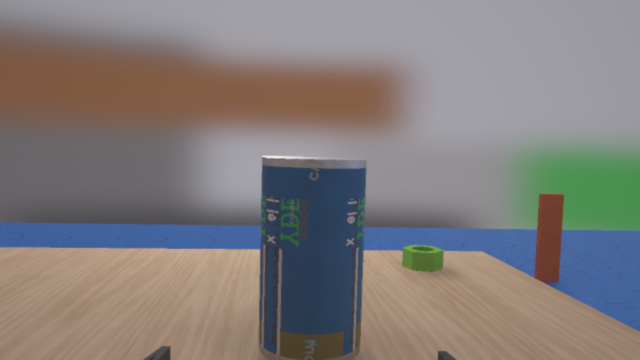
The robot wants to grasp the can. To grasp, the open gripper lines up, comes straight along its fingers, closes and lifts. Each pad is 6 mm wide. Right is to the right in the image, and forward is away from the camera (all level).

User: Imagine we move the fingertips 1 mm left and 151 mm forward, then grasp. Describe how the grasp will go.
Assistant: It's held firmly, and lifts cleanly.

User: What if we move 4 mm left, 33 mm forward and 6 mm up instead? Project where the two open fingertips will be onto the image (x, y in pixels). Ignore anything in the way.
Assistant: (185, 303) and (406, 308)

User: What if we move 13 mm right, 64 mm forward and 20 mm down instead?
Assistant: (241, 338) and (428, 342)
